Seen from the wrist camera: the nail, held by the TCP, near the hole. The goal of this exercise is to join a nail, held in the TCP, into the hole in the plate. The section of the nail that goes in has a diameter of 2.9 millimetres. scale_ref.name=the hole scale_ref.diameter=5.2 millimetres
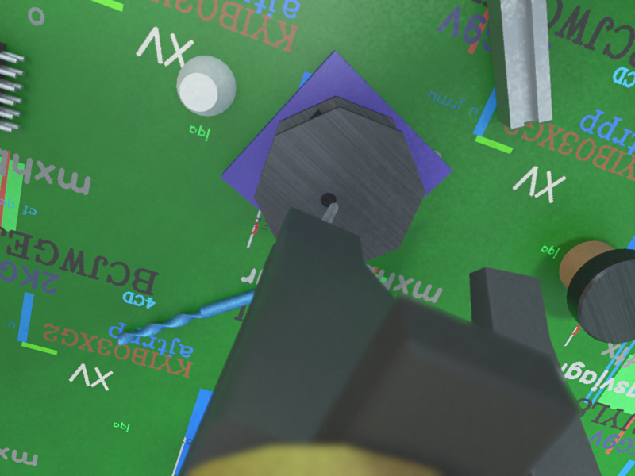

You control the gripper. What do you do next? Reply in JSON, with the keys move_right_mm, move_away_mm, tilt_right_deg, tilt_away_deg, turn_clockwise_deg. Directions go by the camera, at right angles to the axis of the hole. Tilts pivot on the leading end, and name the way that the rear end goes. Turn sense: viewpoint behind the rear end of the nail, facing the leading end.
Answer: {"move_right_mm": -2.5, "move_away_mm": 1.7, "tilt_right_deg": 11, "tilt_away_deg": 4, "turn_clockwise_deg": 0}
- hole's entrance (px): (328, 200)
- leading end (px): (336, 203)
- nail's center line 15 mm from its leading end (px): (328, 217)
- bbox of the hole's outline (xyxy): [321, 193, 335, 207]
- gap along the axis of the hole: 8.5 mm
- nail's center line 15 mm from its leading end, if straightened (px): (338, 219)
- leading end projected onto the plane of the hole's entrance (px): (335, 195)
